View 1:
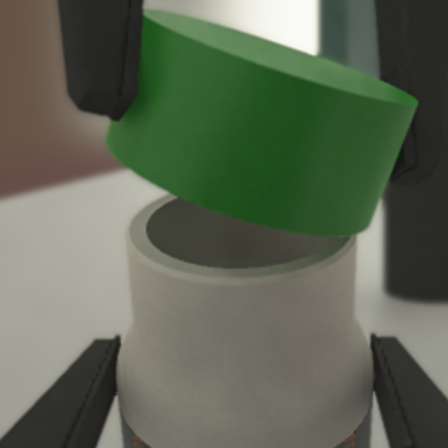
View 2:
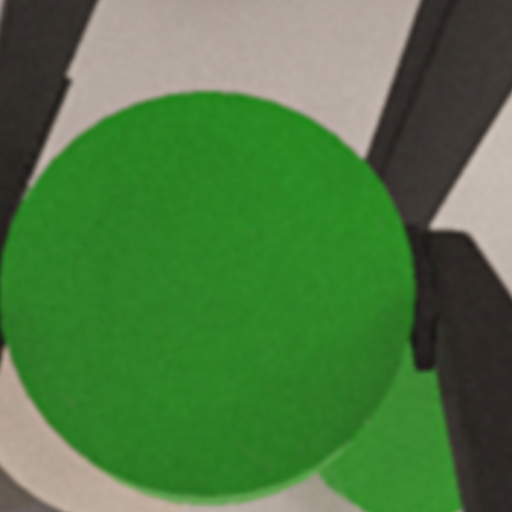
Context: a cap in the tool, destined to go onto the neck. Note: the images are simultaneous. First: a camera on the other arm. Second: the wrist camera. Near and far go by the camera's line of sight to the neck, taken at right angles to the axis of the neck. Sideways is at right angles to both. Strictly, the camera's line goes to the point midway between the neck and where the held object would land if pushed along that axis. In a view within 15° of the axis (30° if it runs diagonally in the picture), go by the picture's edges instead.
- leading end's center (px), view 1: (240, 177)
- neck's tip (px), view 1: (241, 222)
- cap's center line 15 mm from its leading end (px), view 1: (277, 63)
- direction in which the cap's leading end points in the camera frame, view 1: [-0.31, 0.91, 0.27]
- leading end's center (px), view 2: (210, 320)
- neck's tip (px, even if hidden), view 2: (191, 325)
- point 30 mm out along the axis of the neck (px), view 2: (311, 264)
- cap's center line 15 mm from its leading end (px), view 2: (207, 290)
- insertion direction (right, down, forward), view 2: [-0.37, 0.19, 0.91]
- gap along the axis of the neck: 6.1 mm
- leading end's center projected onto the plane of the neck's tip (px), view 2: (189, 331)
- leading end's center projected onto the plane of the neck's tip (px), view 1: (241, 220)
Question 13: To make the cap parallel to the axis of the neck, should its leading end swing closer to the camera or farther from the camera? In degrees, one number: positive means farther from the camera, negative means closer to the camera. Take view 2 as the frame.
-18
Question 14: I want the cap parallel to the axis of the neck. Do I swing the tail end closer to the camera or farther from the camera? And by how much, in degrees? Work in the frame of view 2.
farther, 18°
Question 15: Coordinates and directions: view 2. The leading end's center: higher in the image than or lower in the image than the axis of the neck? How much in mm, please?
lower, 0.4 mm
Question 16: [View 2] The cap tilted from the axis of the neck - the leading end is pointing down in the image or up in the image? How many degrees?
down, 9°
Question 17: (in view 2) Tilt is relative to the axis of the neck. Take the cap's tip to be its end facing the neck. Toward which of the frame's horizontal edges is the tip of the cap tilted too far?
Toward the bottom edge
